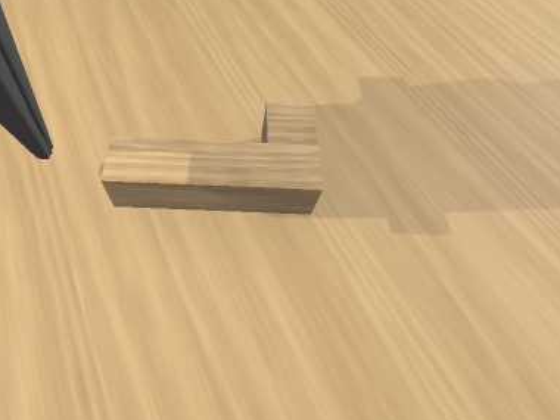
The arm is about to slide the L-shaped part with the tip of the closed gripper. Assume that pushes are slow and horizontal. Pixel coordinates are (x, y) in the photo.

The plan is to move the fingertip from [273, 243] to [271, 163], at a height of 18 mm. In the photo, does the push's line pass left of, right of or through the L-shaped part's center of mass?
Right of it

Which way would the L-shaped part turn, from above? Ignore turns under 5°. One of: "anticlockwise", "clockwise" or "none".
anticlockwise
